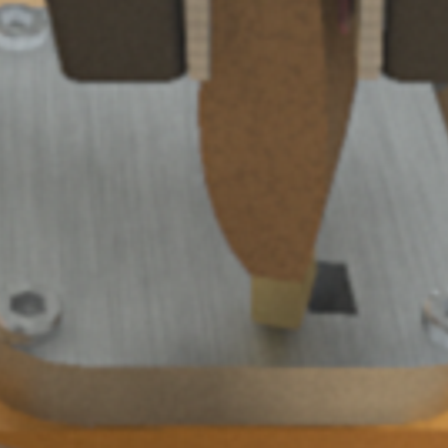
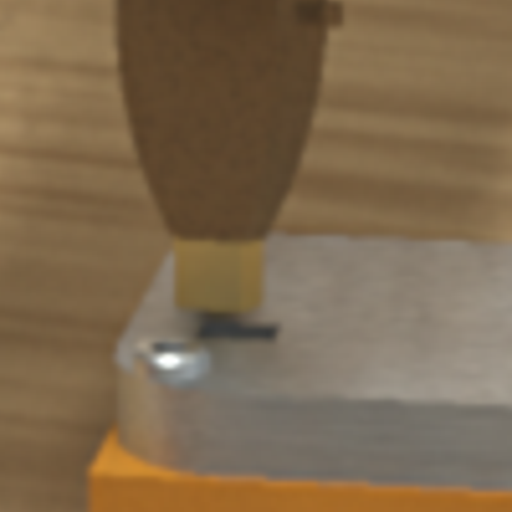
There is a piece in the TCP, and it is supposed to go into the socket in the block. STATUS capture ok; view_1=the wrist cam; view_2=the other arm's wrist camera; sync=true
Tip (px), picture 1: (283, 300)
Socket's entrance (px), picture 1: (327, 287)
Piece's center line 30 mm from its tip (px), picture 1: (283, 39)
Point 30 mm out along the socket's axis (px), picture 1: (390, 27)
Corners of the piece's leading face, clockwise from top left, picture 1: (268, 270), (315, 278), (300, 331), (251, 324)
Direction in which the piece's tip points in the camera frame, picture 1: [0.00, 0.73, 0.68]
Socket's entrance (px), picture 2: (238, 331)
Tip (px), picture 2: (218, 308)
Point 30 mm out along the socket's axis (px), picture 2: (240, 1)
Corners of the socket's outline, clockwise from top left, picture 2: (203, 322), (280, 325), (275, 341), (196, 337)
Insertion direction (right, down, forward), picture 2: [-0.02, 0.93, 0.36]
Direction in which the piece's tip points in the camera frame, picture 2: [-0.02, 0.98, 0.20]
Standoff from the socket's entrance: 0.7 mm
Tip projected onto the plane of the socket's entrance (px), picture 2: (218, 315)
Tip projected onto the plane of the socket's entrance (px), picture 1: (282, 305)
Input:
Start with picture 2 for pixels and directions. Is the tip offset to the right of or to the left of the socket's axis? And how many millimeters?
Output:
Left, 1.9 mm
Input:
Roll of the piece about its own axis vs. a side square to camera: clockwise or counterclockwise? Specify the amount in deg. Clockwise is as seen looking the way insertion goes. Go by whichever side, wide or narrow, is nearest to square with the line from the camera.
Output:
Unclear from this view: somewhere between 43.0° clockwise and 10.0° clockwise. I'd look again from closer, or from another side.
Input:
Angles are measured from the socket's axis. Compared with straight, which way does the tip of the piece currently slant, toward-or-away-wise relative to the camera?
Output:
Toward the camera
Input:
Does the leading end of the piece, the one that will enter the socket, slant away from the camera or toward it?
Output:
toward
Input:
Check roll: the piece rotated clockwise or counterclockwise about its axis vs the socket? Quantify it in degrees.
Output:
Clockwise, 20.0°
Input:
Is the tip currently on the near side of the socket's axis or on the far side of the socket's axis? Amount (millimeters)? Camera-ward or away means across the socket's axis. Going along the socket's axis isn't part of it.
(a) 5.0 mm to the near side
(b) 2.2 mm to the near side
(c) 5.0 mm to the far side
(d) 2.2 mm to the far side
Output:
c
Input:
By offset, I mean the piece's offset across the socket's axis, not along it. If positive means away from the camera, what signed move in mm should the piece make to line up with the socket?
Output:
-5.0 mm
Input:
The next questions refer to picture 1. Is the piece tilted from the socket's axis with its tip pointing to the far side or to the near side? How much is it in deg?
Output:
Far side, 3.5°
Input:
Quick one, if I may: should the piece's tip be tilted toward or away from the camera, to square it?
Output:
Toward
